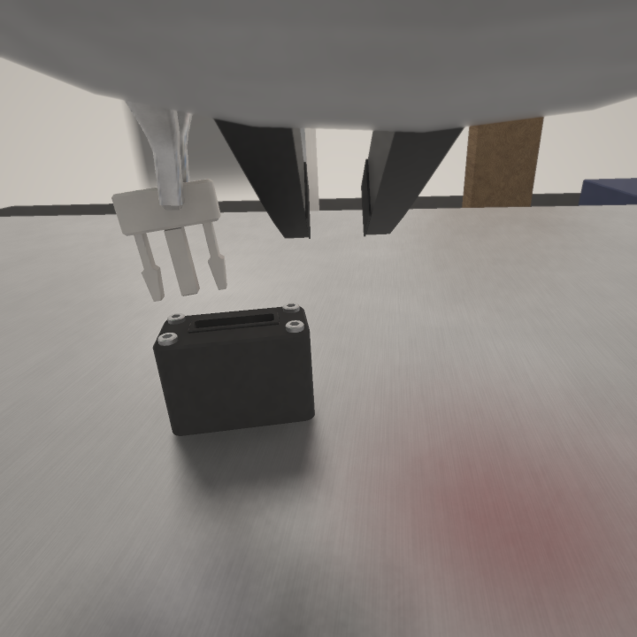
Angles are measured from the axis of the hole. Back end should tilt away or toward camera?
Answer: toward

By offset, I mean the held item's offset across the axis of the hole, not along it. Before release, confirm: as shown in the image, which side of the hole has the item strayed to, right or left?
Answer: Left

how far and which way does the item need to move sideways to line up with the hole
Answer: 14.4 mm right

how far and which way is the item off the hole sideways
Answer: 14.4 mm left

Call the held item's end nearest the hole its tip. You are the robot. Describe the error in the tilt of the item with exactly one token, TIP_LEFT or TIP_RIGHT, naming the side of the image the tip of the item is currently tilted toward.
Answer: TIP_RIGHT

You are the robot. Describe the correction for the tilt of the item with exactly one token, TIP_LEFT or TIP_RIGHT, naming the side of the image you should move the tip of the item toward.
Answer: TIP_LEFT
